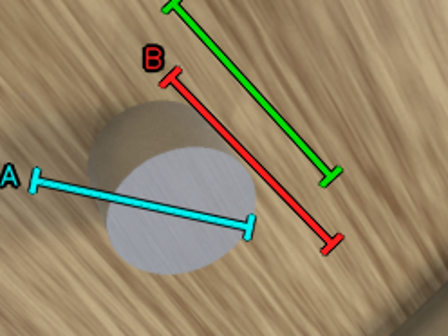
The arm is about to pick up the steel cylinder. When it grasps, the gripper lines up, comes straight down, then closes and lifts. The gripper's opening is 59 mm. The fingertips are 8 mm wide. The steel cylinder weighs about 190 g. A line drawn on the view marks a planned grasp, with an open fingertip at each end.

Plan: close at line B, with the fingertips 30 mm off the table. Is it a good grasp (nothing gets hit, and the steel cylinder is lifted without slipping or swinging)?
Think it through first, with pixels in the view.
Open fingertips: (170, 77) and (332, 244)
Way in: clear.
Between the pads: nothing. They close 3 mm short of it.
Answer: No.
